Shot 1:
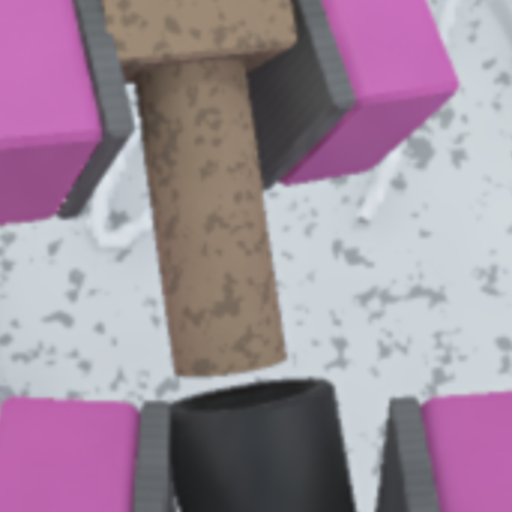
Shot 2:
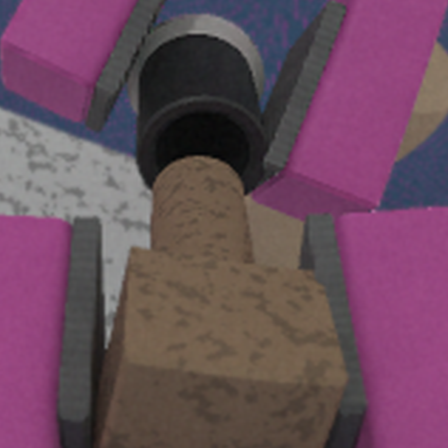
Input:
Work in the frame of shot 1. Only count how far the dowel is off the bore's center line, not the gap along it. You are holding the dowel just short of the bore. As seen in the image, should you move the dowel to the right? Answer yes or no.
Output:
Yes
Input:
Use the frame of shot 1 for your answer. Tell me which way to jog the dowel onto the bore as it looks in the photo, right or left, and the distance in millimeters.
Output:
Right, 0.9 millimeters
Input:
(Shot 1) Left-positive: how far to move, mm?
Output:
-0.9 mm
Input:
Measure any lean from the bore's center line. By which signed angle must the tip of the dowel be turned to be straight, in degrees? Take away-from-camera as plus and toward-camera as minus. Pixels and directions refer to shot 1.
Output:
-2°
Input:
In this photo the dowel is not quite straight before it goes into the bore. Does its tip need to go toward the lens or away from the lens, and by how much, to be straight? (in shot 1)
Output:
Toward the lens, 2°
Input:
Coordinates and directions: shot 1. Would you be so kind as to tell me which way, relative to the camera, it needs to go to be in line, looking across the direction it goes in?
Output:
Toward the camera
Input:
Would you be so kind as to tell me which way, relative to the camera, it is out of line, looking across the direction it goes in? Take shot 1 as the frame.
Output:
Away from the camera
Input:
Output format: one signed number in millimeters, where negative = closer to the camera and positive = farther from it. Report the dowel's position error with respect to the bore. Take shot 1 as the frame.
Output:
3.6
